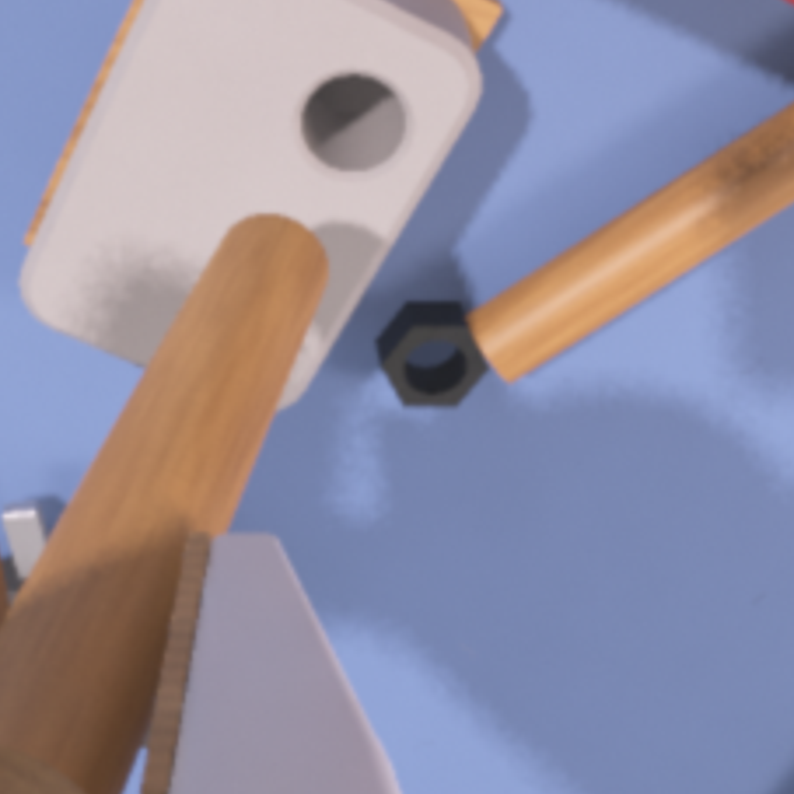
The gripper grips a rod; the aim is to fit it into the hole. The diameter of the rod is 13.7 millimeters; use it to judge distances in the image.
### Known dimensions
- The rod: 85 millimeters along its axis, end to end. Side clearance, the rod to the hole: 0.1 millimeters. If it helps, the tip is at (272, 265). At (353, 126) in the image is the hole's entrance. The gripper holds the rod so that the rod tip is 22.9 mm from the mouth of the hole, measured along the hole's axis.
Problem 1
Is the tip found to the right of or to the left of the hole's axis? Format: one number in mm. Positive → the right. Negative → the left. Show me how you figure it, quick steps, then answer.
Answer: Tip at (272, 265), hole at (353, 126)
Gap along the axis ≈ 22.9 mm
Pushed straight in, it lands at (281, 188)
Its miss has a component of 68.0 px to the left
Scale that way ≈ 7.54 px/mm
Offset = 68.0 / 7.54 = 9.0 mm
So: -9.0
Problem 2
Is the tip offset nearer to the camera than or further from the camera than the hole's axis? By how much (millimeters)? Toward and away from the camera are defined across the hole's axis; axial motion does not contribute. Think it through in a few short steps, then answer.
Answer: Tip at (272, 265), hole at (353, 126)
Gap along the axis ≈ 22.9 mm
Pushed straight in, it lands at (281, 188)
Its miss has a component of 66.1 px further from the camera
Scale that way ≈ 6.94 px/mm
Offset = 66.1 / 6.94 = 9.5 mm
So: 9.5 mm further
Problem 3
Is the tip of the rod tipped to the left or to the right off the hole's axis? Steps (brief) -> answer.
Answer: Tip at (272, 265)
50 mm back along its center line: (150, 515)
If it were straight, that would be at (245, 523)
The difference has a component of 96.1 px to the left
At about 11.26 px/mm, that's 96.1 / 11.26 = 8.5 mm
Its tail end leans asin(8.5 / 50) = 10° that way, so its tip points to the right
So: right
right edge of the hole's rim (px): (406, 129)
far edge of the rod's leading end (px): (270, 315)
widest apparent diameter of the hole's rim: 106 px
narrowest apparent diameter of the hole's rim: 98 px
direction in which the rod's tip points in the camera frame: [0.16, -0.54, 0.83]
